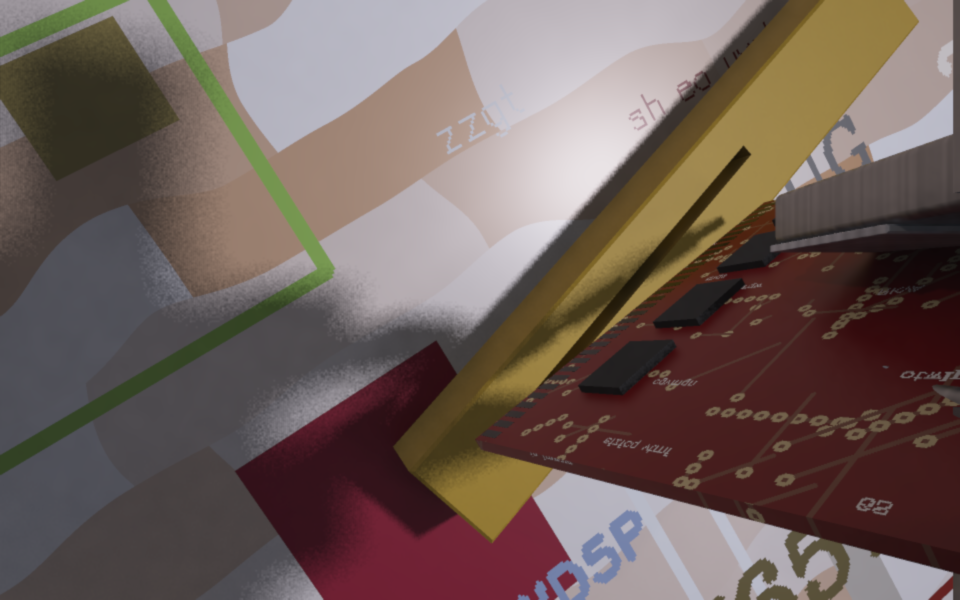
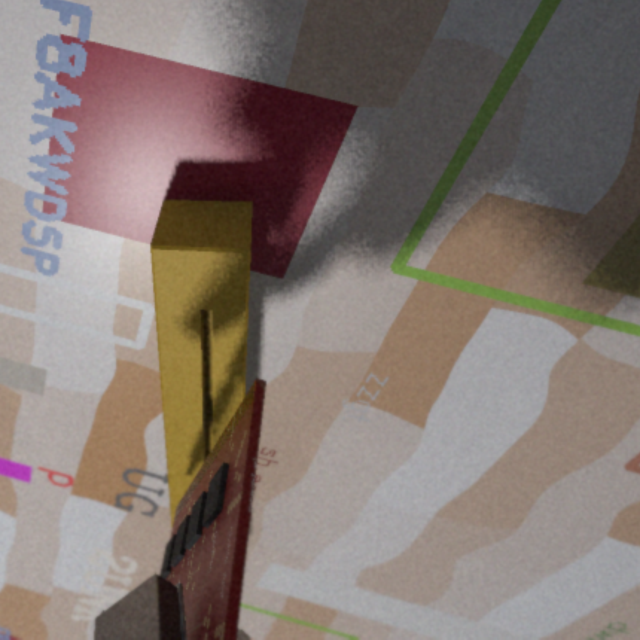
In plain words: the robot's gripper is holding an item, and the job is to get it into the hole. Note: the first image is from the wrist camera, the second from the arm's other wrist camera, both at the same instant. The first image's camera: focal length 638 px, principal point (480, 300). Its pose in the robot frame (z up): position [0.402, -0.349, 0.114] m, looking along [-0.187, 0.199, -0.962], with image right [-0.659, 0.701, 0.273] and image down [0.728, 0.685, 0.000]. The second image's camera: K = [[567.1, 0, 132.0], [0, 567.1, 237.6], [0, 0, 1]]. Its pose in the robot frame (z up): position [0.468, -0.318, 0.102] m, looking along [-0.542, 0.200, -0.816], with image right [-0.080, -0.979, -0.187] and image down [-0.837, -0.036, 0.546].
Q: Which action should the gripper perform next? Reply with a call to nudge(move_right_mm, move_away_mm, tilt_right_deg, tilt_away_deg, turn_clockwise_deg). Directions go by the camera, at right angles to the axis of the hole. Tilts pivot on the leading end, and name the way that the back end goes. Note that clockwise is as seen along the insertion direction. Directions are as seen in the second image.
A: nudge(-1.5, 7.2, 5, -12, -15)

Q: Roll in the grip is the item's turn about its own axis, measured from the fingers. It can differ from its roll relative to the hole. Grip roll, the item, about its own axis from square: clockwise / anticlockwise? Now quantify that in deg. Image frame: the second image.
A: Anticlockwise, 31°
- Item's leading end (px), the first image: (643, 307)
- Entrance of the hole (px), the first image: (634, 283)
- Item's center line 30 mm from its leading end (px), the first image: (842, 285)
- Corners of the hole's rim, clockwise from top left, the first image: (741, 147), (749, 156), (514, 435), (504, 426)
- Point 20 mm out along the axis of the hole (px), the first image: (706, 280)
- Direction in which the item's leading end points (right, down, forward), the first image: [-0.47, 0.09, 0.88]
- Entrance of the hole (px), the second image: (207, 422)
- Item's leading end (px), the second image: (211, 456)
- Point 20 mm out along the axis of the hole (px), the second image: (199, 505)
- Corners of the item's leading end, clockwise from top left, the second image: (254, 380), (264, 383), (183, 506), (177, 504)
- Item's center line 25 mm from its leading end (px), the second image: (187, 598)
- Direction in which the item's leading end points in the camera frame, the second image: [0.26, -0.70, 0.67]
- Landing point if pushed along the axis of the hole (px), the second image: (216, 402)
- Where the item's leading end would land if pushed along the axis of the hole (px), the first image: (600, 306)
